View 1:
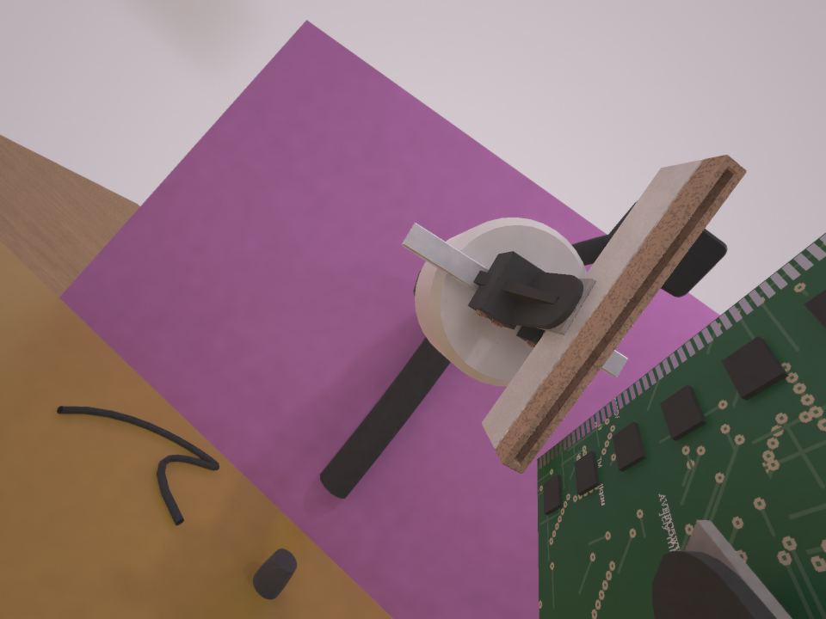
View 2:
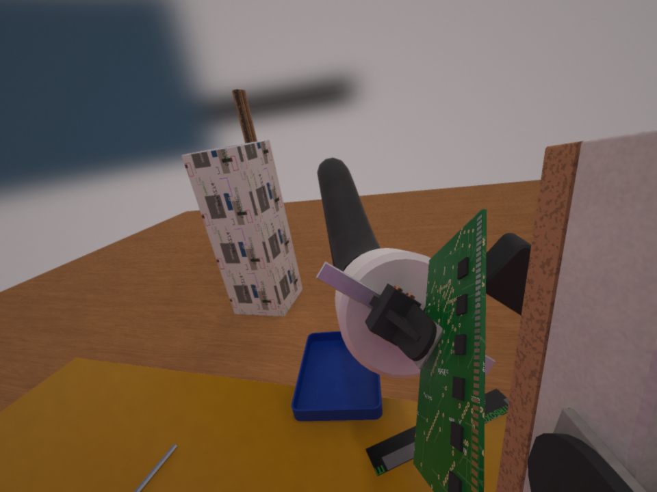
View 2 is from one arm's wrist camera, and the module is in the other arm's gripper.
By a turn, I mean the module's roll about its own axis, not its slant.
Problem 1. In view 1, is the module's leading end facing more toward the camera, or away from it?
Away
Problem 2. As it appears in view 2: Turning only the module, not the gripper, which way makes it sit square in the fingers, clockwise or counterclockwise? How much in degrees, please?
Clockwise, 17°
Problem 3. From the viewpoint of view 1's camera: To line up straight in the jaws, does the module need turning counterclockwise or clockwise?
Counterclockwise
